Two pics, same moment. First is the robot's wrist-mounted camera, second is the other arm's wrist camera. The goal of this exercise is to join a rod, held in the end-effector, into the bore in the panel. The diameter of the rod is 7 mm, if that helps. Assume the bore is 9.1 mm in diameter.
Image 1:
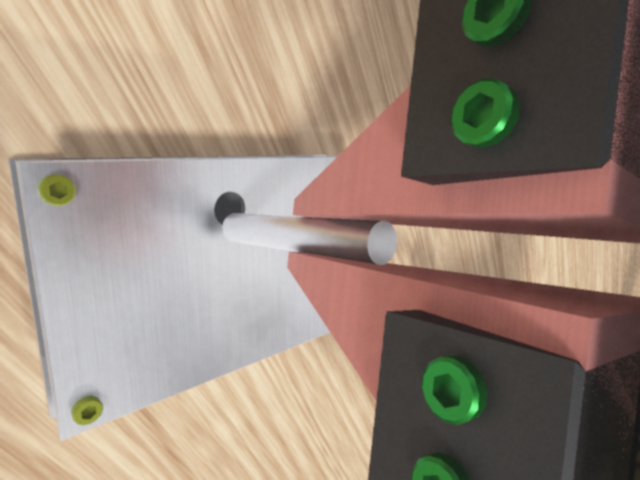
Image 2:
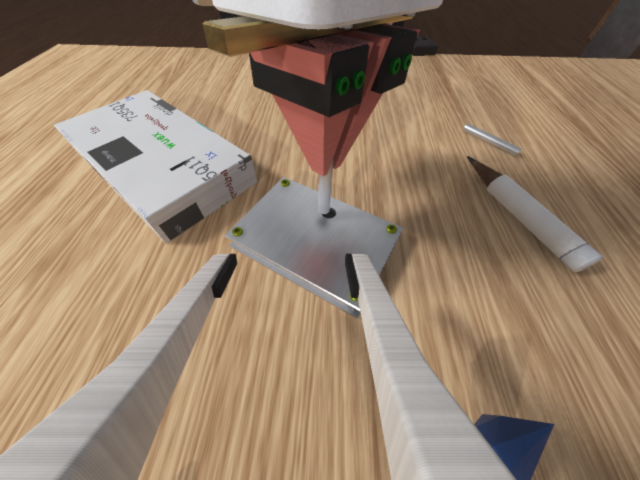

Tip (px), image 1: (235, 227)
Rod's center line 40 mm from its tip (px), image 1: (349, 239)

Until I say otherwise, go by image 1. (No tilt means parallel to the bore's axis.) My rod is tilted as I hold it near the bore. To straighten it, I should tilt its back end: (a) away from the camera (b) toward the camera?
a
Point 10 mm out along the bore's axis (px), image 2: (329, 201)
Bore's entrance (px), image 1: (230, 209)

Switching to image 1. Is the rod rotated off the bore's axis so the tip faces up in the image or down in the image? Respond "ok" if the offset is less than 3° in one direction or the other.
Down

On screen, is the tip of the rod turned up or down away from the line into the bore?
down
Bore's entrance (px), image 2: (328, 212)
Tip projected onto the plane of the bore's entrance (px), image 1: (224, 224)
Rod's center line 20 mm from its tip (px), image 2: (325, 181)
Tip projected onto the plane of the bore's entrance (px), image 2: (323, 215)
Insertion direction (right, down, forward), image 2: [0.00, 0.58, 0.82]
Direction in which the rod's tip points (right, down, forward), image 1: [-0.64, -0.08, 0.76]
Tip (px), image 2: (323, 209)
